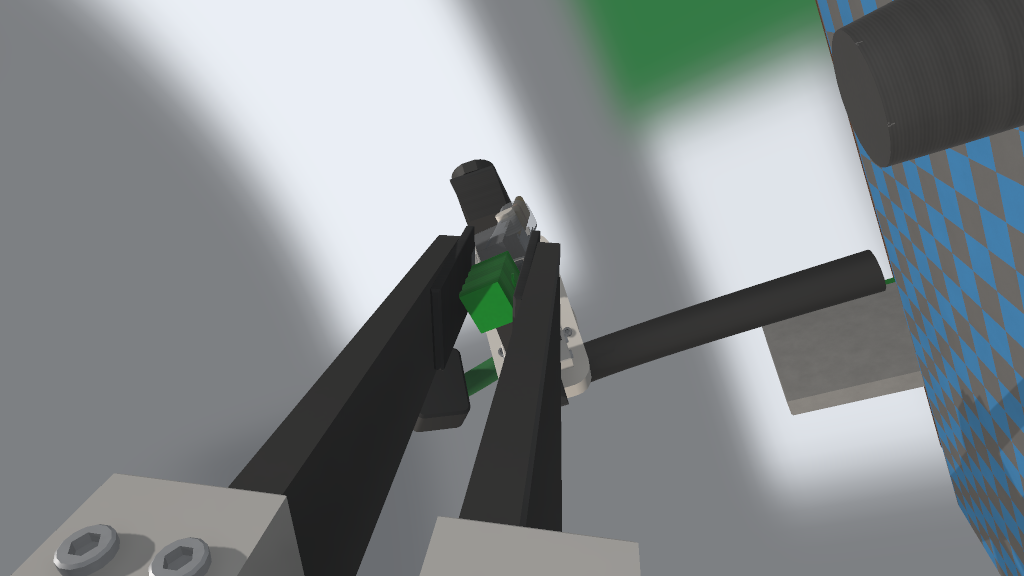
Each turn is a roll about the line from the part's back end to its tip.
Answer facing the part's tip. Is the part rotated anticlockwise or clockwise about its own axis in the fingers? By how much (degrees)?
29° clockwise
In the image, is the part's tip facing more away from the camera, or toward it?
away
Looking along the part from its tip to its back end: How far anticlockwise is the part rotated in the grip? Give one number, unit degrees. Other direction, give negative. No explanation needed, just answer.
-29
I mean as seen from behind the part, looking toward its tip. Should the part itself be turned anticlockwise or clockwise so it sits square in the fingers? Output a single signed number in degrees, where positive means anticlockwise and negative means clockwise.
-29
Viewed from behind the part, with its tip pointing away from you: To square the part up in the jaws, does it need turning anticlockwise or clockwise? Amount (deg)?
29° clockwise
